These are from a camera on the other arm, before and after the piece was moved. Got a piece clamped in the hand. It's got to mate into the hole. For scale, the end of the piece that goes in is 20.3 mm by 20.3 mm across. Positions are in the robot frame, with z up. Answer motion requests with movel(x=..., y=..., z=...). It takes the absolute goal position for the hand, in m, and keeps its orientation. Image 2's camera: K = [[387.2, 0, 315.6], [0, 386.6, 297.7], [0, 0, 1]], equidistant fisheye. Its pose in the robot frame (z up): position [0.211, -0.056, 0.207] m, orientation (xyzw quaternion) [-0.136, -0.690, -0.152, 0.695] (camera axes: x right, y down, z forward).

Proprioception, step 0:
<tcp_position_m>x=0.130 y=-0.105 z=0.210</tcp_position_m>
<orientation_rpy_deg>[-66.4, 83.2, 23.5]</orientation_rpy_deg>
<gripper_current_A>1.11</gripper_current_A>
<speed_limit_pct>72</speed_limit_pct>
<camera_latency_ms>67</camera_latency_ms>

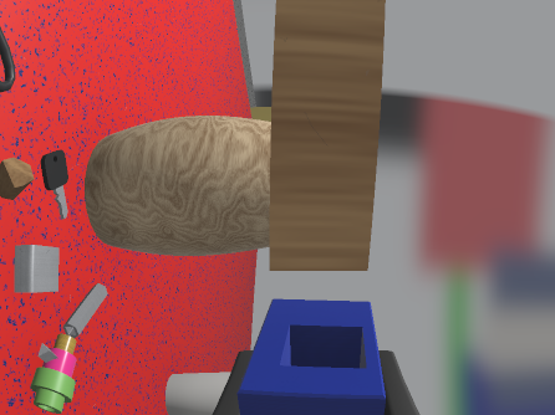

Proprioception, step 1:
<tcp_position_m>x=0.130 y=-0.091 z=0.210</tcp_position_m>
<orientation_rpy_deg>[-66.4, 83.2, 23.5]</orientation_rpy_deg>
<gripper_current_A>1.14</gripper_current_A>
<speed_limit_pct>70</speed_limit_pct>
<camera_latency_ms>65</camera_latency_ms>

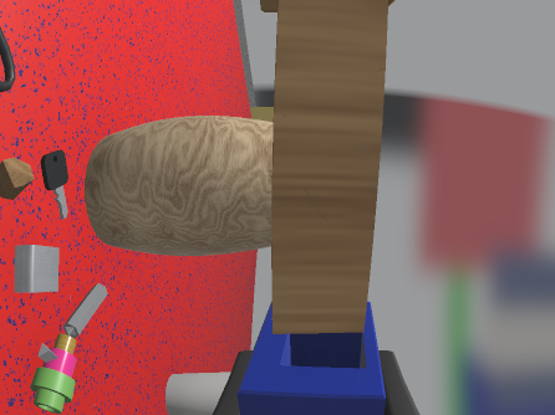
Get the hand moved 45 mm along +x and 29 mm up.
movel(x=0.175, y=-0.091, z=0.239)

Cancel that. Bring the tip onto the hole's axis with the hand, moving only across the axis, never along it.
movel(x=0.125, y=-0.091, z=0.213)

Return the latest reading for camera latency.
65 ms

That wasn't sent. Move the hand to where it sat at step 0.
movel(x=0.130, y=-0.105, z=0.210)
